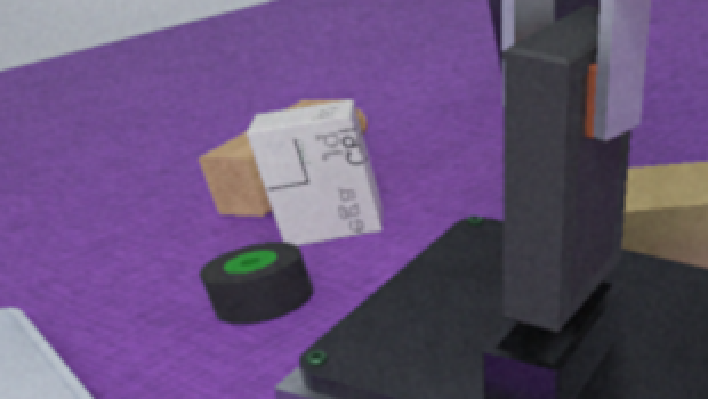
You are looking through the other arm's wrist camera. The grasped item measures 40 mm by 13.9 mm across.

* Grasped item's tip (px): [565, 288]
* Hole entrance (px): [557, 314]
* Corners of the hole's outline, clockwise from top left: [561, 271], [613, 284], [553, 363], [494, 348]
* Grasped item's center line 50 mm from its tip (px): [574, 87]
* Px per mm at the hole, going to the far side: 2.1
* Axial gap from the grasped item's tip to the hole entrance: 5.6 mm
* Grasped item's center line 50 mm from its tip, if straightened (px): [574, 87]
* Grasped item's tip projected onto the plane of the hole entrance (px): [565, 307]

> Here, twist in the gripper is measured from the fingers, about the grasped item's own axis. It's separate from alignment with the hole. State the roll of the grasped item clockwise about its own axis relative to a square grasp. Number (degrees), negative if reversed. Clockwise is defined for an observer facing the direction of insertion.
-13

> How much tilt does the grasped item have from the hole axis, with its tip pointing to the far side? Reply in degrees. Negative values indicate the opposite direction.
0

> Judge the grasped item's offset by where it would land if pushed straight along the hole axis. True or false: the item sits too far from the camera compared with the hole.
True
